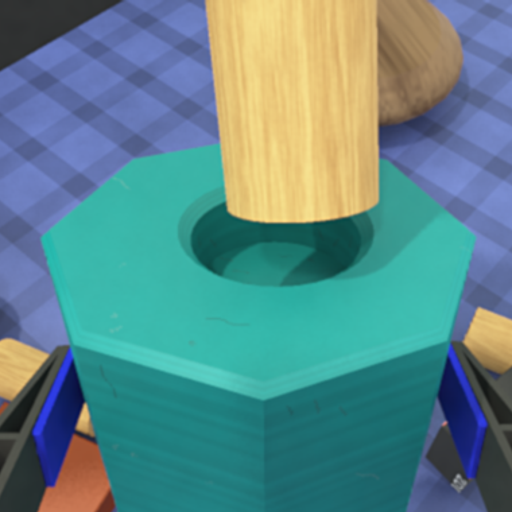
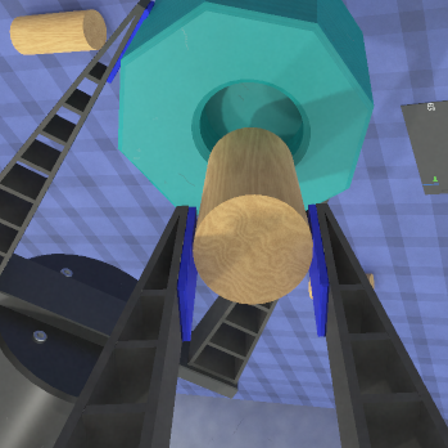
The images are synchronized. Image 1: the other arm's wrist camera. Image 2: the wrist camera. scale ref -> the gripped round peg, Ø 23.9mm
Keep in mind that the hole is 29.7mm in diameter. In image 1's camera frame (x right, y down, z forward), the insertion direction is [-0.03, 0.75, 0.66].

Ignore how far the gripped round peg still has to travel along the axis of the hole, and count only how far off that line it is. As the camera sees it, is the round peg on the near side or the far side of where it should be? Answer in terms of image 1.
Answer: the near side
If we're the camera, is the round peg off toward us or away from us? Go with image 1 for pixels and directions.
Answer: toward us
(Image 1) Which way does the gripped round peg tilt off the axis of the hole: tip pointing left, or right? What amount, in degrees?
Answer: right, 5°
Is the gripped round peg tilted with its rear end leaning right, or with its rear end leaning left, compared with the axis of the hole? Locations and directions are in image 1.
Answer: left
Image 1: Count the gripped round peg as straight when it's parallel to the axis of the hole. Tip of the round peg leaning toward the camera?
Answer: Yes
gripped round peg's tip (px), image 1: (302, 201)
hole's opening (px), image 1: (276, 226)
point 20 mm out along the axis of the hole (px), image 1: (277, 115)
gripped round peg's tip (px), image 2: (251, 169)
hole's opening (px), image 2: (251, 132)
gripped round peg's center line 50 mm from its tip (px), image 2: (253, 246)
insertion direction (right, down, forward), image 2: [0.02, -0.57, 0.82]
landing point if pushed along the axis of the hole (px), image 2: (253, 152)
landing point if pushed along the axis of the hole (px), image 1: (301, 244)
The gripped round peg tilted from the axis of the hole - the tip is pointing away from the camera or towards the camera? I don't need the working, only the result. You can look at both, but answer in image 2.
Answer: away
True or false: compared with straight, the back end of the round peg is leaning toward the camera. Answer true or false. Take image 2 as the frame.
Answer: true
